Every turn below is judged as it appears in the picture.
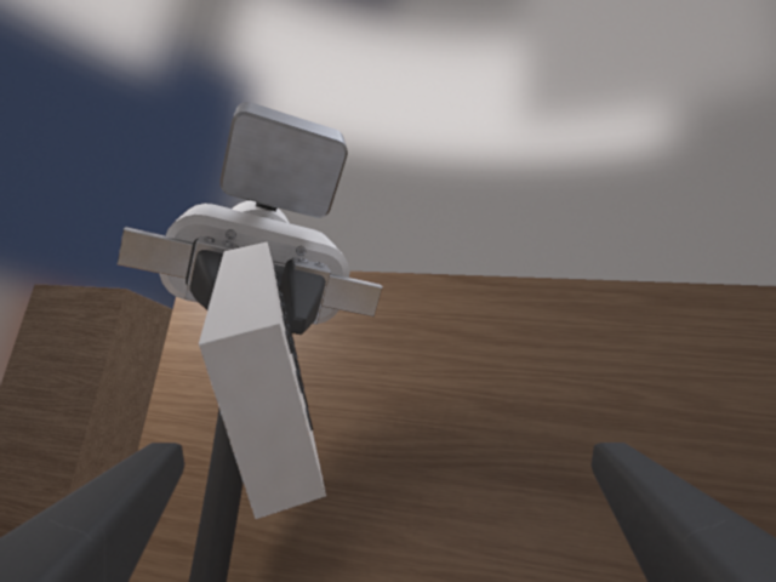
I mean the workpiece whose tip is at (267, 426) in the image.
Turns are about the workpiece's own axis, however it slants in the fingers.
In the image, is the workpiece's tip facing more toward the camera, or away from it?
toward
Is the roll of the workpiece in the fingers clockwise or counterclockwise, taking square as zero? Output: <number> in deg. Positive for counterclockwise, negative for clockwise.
27.0
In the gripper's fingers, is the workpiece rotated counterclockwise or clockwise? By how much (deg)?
counterclockwise, 27.0 degrees
